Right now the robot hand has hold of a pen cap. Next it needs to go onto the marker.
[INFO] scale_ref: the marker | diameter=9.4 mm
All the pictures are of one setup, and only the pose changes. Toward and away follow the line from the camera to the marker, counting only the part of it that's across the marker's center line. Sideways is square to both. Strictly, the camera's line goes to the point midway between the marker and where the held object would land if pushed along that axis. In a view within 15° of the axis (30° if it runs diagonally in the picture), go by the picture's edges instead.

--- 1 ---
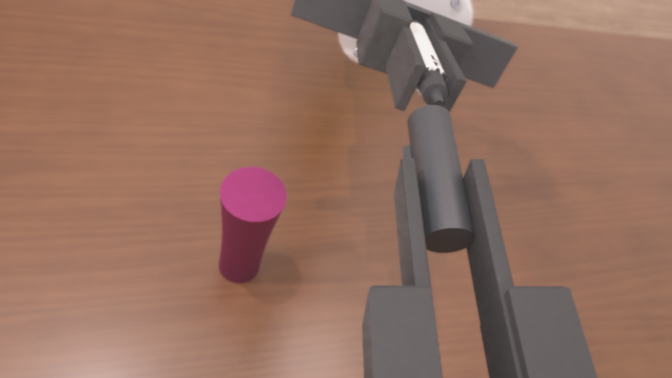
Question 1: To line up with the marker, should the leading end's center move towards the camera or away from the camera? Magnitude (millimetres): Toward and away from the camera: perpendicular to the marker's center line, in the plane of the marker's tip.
towards, 2.0 mm
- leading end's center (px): (428, 119)
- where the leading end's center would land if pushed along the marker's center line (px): (427, 114)

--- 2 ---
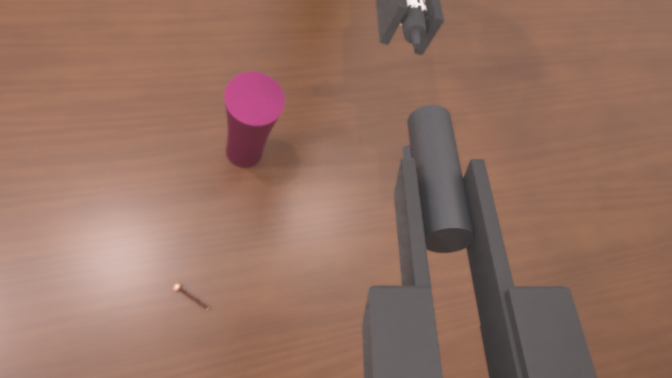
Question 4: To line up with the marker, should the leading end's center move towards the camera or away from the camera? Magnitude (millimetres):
0.0 mm
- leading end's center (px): (428, 119)
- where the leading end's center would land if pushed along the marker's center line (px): (417, 46)

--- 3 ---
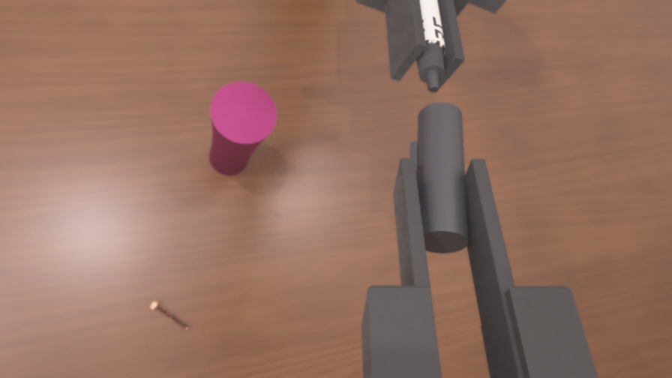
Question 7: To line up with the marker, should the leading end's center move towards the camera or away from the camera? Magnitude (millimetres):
towards, 2.0 mm
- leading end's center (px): (439, 116)
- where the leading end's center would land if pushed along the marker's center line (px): (436, 93)

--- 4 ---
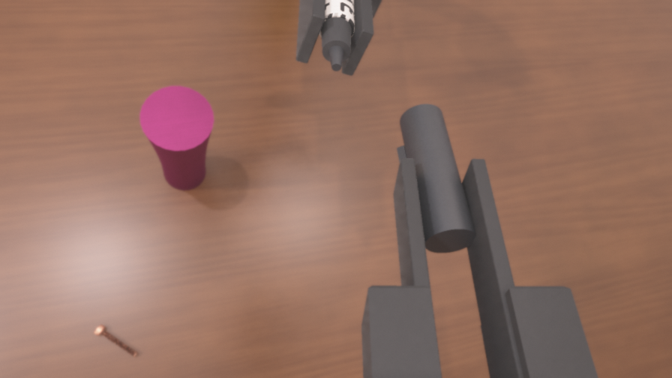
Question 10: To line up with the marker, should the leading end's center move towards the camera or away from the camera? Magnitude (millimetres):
towards, 24.4 mm
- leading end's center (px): (420, 118)
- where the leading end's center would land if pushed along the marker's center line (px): (420, 116)

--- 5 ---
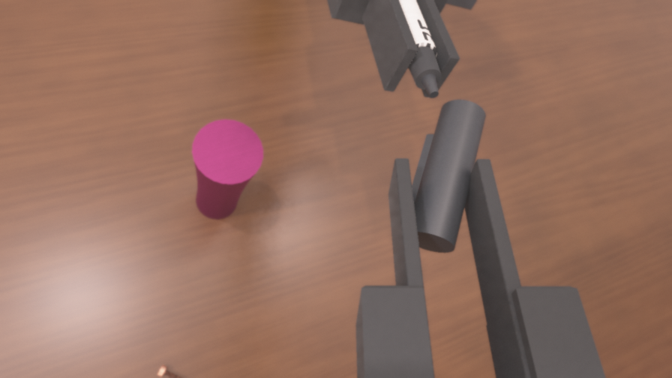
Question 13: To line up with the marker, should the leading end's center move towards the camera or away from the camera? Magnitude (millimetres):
towards, 9.5 mm
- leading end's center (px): (463, 112)
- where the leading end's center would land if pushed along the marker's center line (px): (460, 105)
